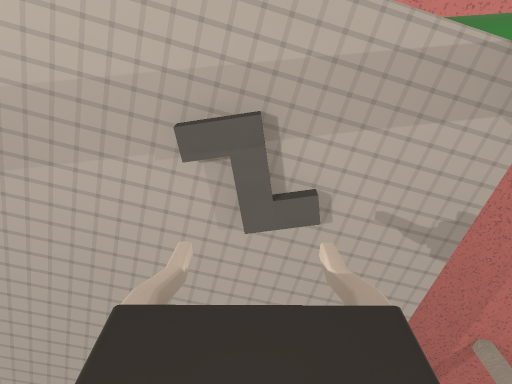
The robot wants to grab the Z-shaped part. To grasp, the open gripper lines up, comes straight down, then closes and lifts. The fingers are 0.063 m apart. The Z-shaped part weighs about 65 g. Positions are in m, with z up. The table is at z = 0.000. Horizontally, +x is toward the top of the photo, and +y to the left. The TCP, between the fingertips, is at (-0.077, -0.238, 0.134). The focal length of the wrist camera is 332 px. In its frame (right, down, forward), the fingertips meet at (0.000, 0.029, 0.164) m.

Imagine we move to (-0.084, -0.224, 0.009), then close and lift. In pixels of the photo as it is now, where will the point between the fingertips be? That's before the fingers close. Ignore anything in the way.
(239, 168)

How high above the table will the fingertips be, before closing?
0.009 m

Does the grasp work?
Yes.

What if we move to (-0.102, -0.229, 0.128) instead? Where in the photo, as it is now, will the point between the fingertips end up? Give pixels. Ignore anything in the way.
(239, 281)

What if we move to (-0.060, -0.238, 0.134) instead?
(256, 221)

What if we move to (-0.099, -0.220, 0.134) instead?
(222, 284)

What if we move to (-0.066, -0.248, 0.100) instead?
(272, 198)

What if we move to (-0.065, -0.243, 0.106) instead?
(264, 203)

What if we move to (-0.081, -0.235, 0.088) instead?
(251, 212)

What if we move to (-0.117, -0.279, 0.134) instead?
(330, 310)

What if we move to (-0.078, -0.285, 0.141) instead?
(355, 259)
